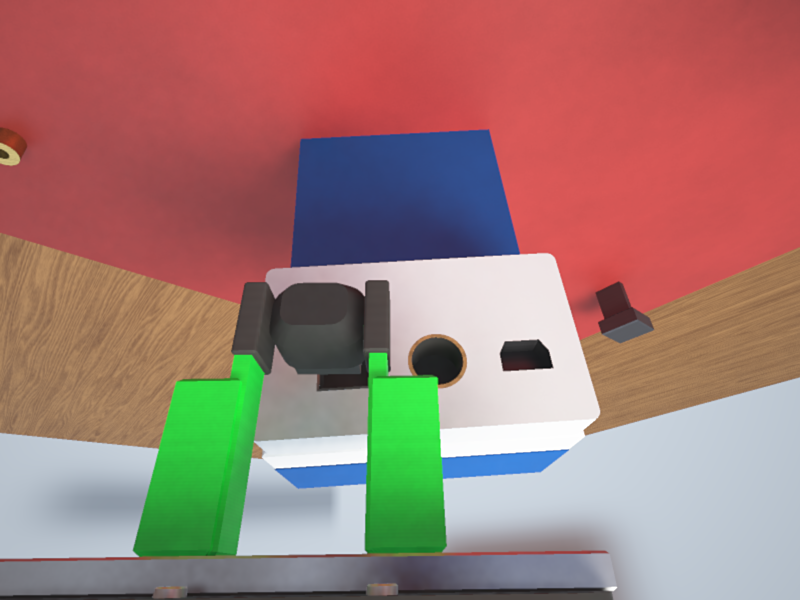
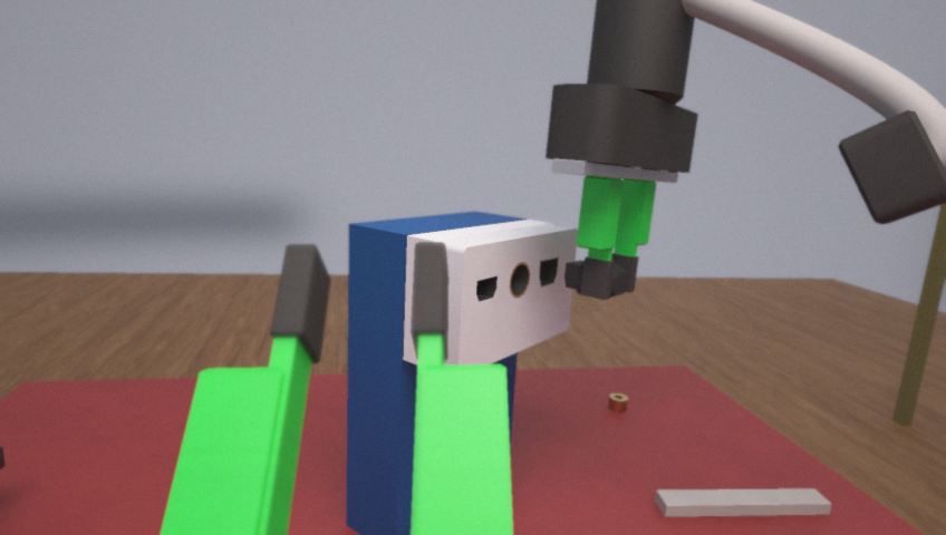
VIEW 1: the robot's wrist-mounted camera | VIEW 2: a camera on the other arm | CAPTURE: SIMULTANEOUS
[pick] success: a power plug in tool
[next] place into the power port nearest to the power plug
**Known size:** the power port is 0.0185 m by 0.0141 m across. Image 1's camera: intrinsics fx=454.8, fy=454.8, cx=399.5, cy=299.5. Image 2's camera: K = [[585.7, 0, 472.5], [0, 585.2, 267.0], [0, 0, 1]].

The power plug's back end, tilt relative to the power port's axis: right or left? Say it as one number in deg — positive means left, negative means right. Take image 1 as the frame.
0.0
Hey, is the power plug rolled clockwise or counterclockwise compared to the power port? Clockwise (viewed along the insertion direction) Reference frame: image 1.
Clockwise
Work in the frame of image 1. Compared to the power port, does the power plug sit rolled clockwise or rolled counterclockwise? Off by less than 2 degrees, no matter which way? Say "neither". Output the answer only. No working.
Clockwise
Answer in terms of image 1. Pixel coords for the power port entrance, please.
(349, 365)
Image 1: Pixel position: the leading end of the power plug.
(331, 352)
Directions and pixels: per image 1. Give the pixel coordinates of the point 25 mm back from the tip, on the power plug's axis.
(316, 309)
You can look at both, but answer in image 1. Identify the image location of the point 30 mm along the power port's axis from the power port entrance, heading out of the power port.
(336, 320)
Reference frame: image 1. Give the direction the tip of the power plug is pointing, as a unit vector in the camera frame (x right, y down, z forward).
[0.01, 0.52, 0.85]
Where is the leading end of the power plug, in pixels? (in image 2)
(572, 273)
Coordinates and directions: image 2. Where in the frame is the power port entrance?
(548, 272)
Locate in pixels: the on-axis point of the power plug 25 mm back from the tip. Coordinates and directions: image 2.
(615, 282)
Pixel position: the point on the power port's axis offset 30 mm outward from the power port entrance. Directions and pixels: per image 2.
(598, 282)
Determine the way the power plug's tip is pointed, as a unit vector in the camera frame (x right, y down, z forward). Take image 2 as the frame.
[-0.78, -0.17, 0.60]
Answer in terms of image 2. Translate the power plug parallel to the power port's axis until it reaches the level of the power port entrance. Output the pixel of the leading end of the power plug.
(552, 269)
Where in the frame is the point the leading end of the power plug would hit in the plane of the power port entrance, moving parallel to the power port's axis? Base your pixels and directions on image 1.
(336, 369)
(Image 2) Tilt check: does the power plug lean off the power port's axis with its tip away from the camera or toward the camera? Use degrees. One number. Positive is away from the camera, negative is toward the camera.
0.0
